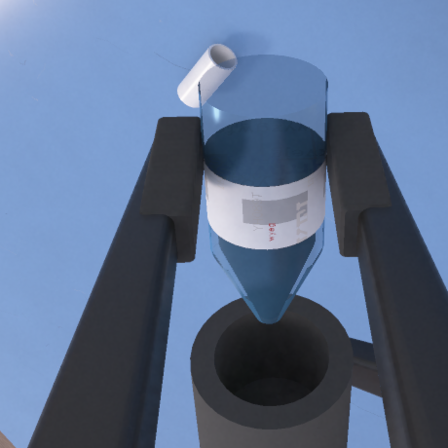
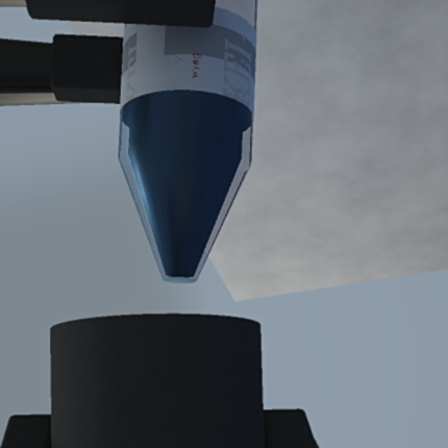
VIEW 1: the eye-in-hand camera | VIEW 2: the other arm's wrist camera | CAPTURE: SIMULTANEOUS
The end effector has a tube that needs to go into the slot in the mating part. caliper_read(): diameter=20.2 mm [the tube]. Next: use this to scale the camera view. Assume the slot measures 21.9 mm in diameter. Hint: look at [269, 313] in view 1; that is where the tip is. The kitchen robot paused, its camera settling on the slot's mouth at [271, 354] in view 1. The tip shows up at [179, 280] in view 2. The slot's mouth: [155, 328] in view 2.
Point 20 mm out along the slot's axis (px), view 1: [270, 281]
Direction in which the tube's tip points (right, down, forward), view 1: [0.00, 0.86, 0.51]
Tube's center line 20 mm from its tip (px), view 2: [185, 149]
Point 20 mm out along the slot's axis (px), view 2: [152, 195]
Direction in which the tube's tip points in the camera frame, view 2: [-0.04, 1.00, -0.07]
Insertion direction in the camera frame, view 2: [0.02, 1.00, -0.07]
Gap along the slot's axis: 7.2 mm
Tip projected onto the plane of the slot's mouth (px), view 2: [180, 328]
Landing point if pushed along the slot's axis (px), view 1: [269, 338]
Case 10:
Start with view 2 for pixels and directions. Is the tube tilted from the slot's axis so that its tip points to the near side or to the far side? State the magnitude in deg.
0 degrees
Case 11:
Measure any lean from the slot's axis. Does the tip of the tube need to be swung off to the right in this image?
Yes.
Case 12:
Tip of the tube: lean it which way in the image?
Right
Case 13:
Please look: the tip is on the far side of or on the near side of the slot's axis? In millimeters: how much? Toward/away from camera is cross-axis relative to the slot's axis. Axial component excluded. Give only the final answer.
Far side, 0.4 mm
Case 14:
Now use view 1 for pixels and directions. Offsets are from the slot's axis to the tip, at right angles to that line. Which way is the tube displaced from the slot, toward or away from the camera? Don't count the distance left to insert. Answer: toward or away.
away
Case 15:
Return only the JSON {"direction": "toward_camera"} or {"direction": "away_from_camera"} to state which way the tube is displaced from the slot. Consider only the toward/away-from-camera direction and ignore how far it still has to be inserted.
{"direction": "away_from_camera"}
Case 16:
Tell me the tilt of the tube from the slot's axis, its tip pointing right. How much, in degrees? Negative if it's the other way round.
0
